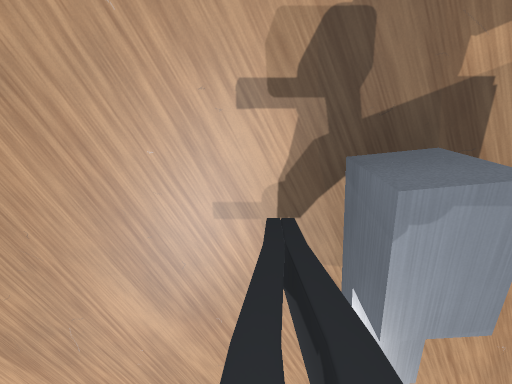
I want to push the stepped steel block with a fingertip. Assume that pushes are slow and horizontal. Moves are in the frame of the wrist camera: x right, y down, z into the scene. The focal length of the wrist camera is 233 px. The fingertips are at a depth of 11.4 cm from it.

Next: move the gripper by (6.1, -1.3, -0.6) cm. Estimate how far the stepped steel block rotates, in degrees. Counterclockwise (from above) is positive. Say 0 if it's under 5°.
-23

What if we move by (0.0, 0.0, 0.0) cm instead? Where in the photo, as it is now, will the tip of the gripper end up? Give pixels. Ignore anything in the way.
(280, 238)

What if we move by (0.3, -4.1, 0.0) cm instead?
(286, 155)

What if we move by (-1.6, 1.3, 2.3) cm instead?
(249, 254)

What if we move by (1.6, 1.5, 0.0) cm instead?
(312, 268)

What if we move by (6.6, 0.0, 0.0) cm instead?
(414, 238)
